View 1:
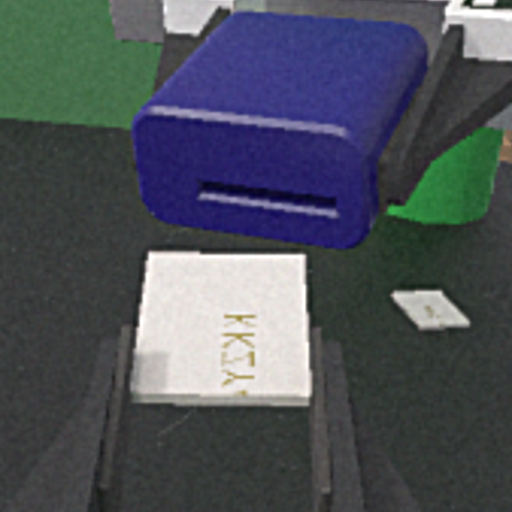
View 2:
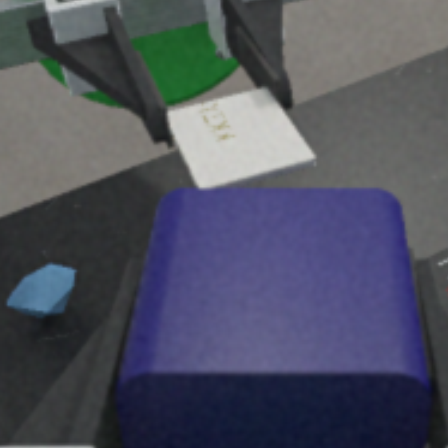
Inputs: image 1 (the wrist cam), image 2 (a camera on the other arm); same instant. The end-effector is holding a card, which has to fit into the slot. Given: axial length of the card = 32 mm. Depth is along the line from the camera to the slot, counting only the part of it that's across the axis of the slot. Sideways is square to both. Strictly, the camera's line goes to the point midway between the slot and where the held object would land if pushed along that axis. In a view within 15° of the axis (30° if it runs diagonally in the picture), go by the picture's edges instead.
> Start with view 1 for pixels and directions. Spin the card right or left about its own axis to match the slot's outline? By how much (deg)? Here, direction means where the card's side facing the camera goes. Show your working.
Across its leading end, its midline runs from (149,257) to (303,259)
Matched to the slot, that would run from (149,263) to (303,254)
So it's rolled about 5° right
So: left, 5°
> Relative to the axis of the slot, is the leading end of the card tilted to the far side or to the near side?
far side
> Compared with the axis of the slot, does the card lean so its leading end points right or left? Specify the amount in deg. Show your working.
Leading end at (226,258)
30 mm back along its center line: (220,389)
If it were straight, that would be at (145,380)
The difference has a component of 67.3 px right
At about 7.41 px/mm, that's 67.3 / 7.41 = 9.1 mm
Its back end leans asin(9.1 / 30) = 18° that way, so its leading end points left
So: left, 18°
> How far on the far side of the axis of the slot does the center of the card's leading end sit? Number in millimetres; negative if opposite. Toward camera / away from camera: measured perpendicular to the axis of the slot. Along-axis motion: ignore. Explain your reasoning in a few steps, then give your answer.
View 1: leading end at (226,258), slot at (266,197)
View 2: leading end at (259,177), slot at (261,252)
Let g be the gap along the axis, d the offset away from view 1's camera, and s the offset to the right in view 1
s ≈ 0.1 mm
In view 1 it looks 11.3 mm out along the axis: 0.61 g + 0.79 d = 11.3
In view 2 it looks 14.6 mm out along the axis: 0.64 g - 0.63 d - 0.45 s = 14.6
Solving: g = 21.0 mm, d = -1.9 mm
So: -1.9
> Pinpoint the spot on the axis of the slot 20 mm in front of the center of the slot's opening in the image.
(222,262)
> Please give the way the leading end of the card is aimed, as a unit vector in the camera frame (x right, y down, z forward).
[0.02, -0.57, 0.82]
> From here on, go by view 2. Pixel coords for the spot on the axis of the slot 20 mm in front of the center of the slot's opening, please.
(265,187)
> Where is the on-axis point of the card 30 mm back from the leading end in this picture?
(218,107)
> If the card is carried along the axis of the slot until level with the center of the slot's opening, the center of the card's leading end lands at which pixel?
(254,245)
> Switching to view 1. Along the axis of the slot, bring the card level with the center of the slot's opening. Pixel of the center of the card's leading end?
(271,190)
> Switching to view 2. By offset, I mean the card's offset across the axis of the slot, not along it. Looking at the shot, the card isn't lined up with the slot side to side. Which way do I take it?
Right
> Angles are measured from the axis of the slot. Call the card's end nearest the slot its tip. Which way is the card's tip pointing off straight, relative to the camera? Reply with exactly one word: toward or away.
toward
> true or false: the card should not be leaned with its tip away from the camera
false
